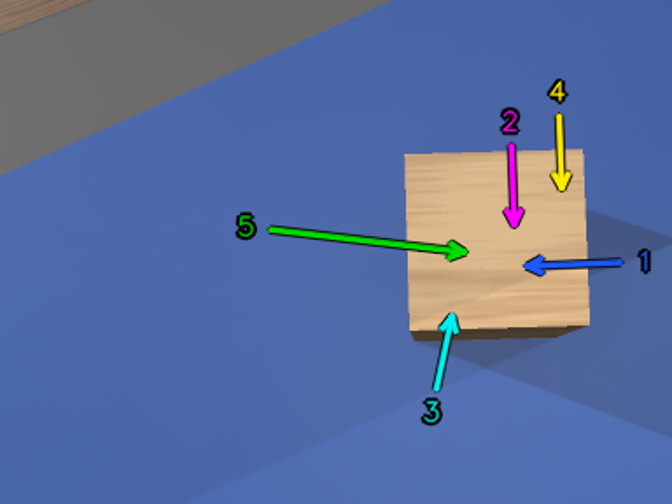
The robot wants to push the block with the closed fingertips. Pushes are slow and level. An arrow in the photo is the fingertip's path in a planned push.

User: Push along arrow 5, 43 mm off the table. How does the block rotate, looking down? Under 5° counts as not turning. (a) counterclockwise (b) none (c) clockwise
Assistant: b
